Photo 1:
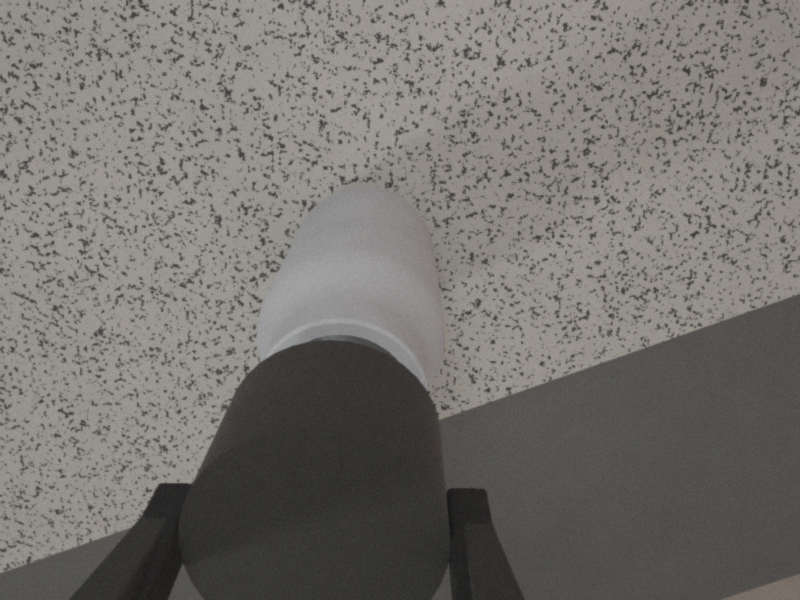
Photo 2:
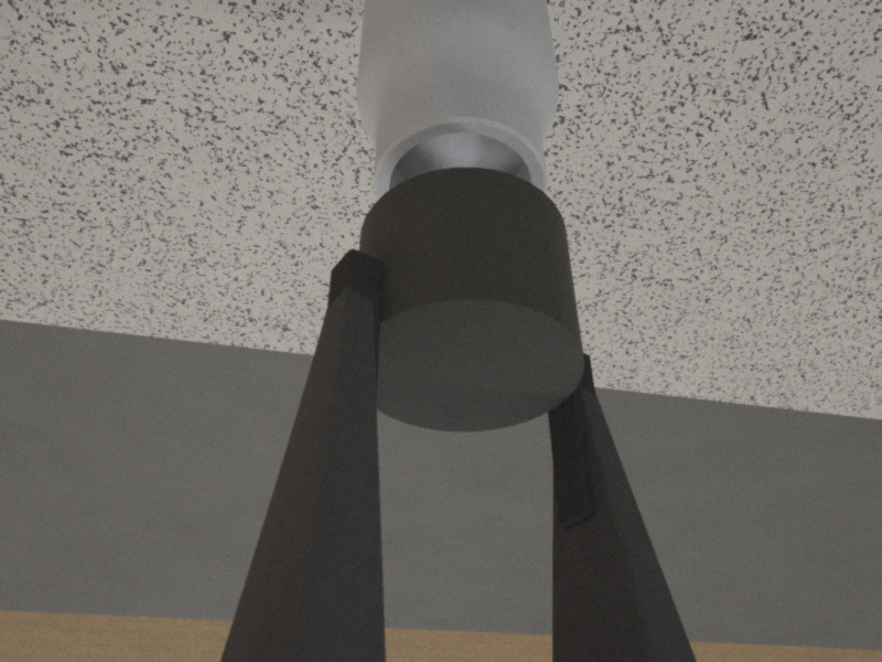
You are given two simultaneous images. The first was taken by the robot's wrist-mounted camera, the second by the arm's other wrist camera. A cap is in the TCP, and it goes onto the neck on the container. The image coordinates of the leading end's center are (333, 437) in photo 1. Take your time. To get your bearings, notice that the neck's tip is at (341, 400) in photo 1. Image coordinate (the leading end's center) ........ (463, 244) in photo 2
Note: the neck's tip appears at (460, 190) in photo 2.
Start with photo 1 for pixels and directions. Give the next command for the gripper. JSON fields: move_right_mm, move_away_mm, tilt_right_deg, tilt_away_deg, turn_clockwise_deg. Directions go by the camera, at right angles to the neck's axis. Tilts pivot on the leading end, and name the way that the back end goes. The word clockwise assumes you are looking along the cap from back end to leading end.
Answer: {"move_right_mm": 0.4, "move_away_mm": 0.2, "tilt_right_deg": 0, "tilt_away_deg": 0, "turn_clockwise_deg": 0}
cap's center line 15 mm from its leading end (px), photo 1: (325, 486)
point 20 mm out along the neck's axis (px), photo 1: (332, 455)
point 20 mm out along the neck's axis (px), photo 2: (462, 264)
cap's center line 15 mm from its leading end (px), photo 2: (465, 306)
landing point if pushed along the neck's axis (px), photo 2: (461, 191)
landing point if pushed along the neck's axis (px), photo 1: (339, 399)
